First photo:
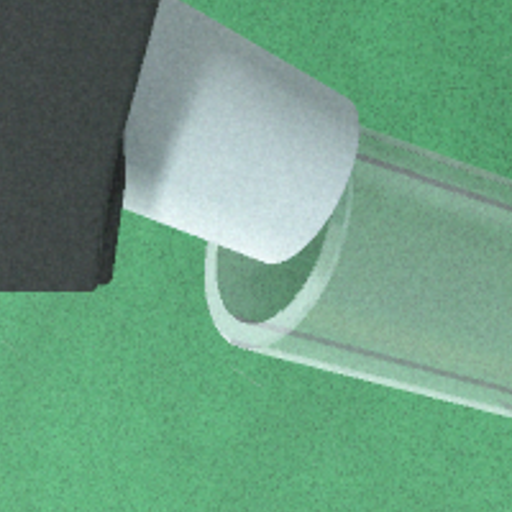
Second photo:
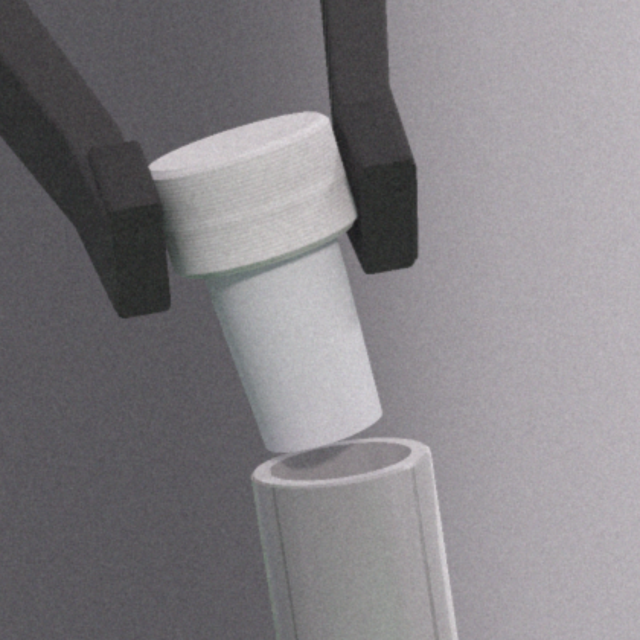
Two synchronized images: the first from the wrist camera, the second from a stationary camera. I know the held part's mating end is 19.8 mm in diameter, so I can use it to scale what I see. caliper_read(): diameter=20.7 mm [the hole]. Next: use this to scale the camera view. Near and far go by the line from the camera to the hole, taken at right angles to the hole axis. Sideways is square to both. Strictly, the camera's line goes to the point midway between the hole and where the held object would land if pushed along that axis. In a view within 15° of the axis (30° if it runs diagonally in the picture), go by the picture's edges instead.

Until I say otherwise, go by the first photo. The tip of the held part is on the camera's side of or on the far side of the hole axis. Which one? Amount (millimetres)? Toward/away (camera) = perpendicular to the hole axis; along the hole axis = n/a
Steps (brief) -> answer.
The first photo: tip at (302, 180), hole at (271, 229)
The second photo: tip at (323, 429), hole at (340, 460)
Let g be the gap along the axis, d the offset away from the first photo's camera, and s the offset downward in the first photo
s ≈ -5.7 mm
In the first photo it looks -1.4 mm out along the axis: 0.84 g + 0.54 d + 0.01 s = -1.4
In the second photo it looks 5.0 mm out along the axis: 0.97 g - 0.2 d - 0.11 s = 5.0
Solving: g = 3.0 mm, d = -7.2 mm
Answer: camera's side, 7.2 mm

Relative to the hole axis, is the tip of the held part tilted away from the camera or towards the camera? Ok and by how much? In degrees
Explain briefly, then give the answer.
If it were straight, the held part would be seen about 57° from end-on
It's seen about 63° from end-on
Its back end leans 63 - 57 = 6° away from the camera, so its tip points towards the camera
Answer: towards, 6 degrees

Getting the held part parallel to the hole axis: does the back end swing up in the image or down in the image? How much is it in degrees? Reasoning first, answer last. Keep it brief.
Tip at (302, 180)
20 mm back along its center line: (137, 101)
If it were straight, that would be at (137, 126)
The difference has a component of 24.2 px up in the image
At about 10.92 px/mm, that's 24.2 / 10.92 = 2.2 mm
Its back end leans asin(2.2 / 20) = 6° that way, so its tip points down in the image
Answer: down, 6 degrees

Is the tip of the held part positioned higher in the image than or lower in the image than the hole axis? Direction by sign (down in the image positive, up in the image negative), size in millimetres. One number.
-5.7
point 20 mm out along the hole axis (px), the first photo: (114, 182)
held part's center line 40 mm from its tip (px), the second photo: (243, 171)
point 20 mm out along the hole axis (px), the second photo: (319, 325)
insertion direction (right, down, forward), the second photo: [0.15, 0.97, 0.21]
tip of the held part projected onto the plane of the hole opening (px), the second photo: (326, 448)
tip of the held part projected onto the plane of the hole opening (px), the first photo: (325, 187)
